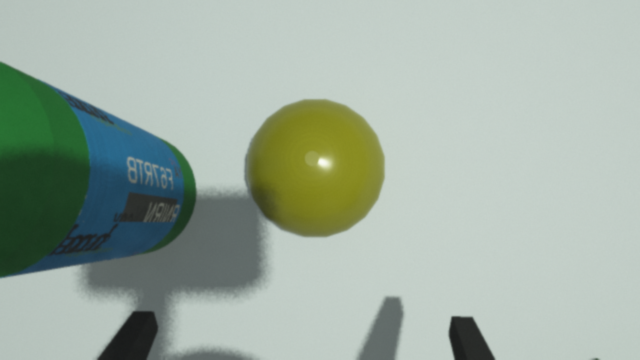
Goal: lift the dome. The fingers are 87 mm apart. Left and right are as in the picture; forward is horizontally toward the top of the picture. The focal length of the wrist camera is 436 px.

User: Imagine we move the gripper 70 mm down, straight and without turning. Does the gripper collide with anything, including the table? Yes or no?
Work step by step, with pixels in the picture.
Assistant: Path of the gripper's tip: (301, 321) to (313, 286)
Height above the table: 44 mm to -25 mm
After 43 mm, a finger hits the table at (190, 301).
Answer: Yes
